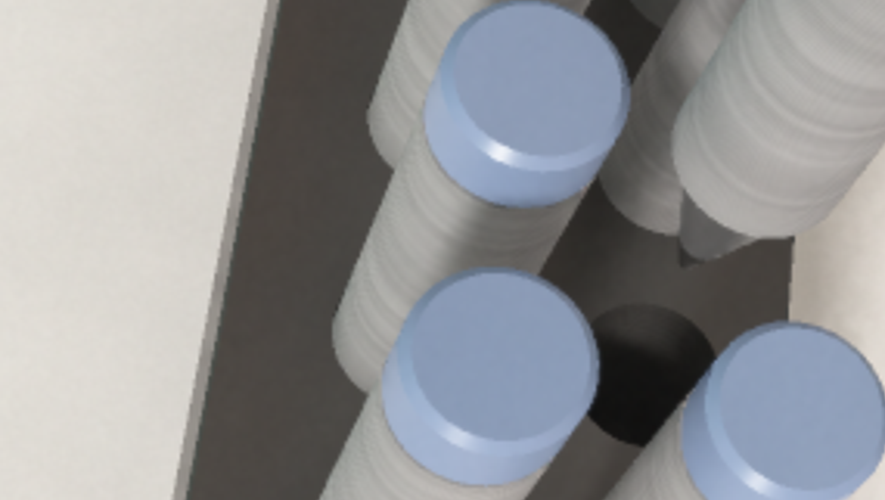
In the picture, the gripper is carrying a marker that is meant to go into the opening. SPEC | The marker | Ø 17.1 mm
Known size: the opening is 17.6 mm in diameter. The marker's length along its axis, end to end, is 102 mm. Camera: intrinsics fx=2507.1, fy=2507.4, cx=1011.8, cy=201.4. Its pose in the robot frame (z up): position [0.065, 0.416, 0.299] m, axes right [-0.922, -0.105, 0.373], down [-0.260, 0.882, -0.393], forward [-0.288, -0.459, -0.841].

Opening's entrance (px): (646, 374)
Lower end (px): (686, 261)
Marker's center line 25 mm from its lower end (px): (754, 162)
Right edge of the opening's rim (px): (720, 384)
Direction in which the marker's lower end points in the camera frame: [-0.37, 0.39, 0.84]
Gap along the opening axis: 33.6 mm
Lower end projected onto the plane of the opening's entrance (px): (608, 371)
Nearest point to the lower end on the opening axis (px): (728, 266)

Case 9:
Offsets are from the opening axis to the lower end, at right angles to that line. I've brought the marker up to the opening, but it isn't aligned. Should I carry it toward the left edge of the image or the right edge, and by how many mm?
The right edge, 4.4 mm

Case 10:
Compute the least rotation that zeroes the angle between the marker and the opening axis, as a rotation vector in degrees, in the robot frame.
[0, 0, 0]

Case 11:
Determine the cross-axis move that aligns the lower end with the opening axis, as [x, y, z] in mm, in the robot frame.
[-4.4, -0.7, 0.0]

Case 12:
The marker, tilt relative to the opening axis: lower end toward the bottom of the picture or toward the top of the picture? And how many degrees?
0 degrees
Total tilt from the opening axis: 0 degrees
